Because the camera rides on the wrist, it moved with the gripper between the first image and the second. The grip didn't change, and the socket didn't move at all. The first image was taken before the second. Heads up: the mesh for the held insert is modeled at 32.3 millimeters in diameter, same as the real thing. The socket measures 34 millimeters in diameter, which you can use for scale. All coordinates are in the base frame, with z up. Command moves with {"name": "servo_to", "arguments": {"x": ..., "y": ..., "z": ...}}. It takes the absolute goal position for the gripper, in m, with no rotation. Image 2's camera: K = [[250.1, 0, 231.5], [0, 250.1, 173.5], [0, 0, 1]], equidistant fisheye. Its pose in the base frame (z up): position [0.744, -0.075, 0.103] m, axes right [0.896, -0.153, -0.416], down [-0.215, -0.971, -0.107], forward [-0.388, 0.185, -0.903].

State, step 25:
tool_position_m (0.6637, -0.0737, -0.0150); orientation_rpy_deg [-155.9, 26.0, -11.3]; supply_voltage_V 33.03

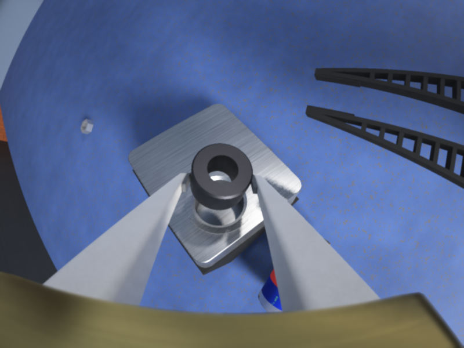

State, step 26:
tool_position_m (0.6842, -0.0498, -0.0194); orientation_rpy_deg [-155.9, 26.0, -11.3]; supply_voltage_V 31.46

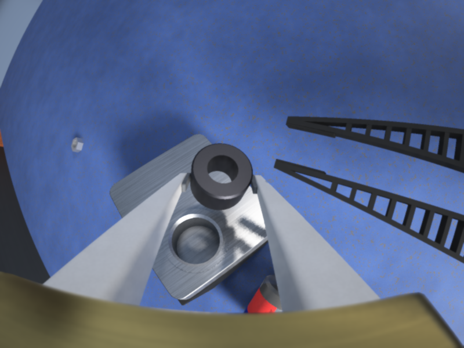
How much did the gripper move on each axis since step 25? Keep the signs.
(0.0205, 0.0239, -0.0044)
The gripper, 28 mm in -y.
{"name": "servo_to", "arguments": {"x": 0.6842, "y": -0.0778, "z": -0.0194}}
